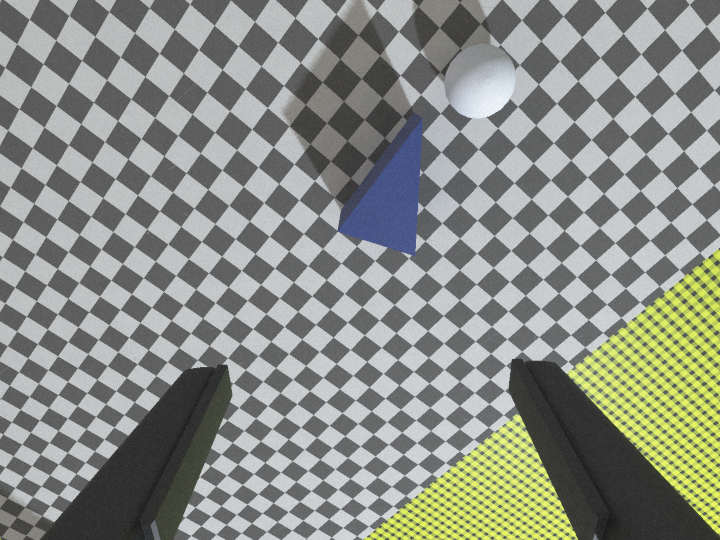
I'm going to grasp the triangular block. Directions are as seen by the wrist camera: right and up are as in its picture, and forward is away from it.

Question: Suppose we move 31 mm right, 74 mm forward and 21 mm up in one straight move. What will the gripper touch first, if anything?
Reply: Nothing

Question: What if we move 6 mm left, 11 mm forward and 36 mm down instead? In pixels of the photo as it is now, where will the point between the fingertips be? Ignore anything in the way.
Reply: (346, 511)

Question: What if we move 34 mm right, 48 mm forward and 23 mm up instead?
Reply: (470, 273)

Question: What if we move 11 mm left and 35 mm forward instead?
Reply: (331, 349)

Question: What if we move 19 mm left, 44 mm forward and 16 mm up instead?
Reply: (305, 293)

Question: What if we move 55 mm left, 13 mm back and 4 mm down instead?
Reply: (86, 412)

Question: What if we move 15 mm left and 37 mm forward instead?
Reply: (316, 348)

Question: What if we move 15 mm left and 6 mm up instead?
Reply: (302, 349)
